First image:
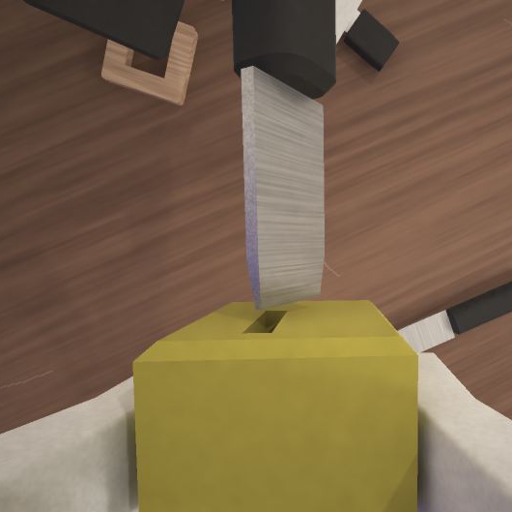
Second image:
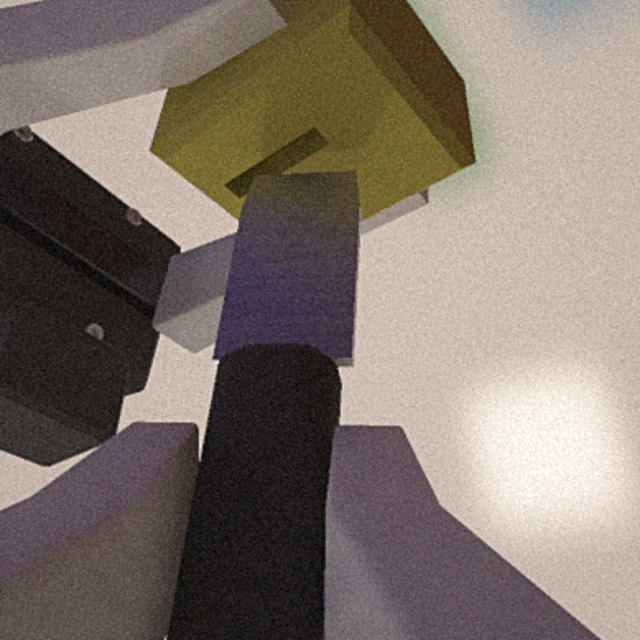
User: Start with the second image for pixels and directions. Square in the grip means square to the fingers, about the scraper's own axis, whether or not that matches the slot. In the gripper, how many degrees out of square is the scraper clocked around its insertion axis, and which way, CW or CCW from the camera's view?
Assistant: 6° CCW

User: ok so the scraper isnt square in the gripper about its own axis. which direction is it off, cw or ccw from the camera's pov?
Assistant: ccw

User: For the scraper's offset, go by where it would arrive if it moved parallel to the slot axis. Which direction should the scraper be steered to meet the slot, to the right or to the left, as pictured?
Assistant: It should be steered to the left.

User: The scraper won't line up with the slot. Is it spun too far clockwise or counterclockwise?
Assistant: It's spun 31° too far clockwise.
